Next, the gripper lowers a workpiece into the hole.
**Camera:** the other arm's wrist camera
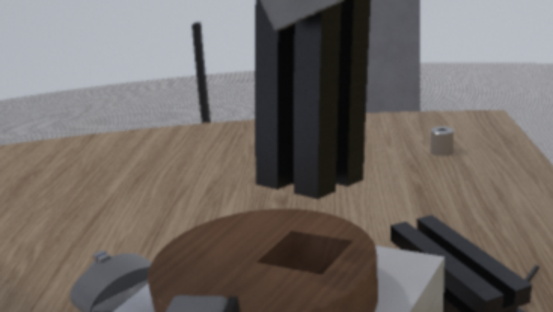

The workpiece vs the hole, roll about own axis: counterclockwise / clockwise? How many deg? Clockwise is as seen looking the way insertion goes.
10 degrees clockwise

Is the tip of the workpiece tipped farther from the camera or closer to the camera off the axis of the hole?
closer

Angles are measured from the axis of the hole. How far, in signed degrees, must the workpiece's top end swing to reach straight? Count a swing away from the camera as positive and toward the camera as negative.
-4°

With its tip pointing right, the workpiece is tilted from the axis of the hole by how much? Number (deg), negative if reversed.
-4

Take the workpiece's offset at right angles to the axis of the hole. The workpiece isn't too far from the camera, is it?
No, it isn't.

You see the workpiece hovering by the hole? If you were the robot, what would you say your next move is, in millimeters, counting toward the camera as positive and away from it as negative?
-7 mm

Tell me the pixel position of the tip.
[310, 182]

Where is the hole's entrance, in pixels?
[305, 251]

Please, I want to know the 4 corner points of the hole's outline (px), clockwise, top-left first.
[255, 262], [291, 230], [353, 240], [322, 274]

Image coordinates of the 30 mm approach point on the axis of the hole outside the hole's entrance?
[300, 184]

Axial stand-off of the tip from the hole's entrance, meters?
0.033 m

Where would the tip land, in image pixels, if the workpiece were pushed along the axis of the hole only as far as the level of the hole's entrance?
[316, 257]

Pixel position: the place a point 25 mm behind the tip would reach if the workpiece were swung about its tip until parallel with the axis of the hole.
[306, 120]
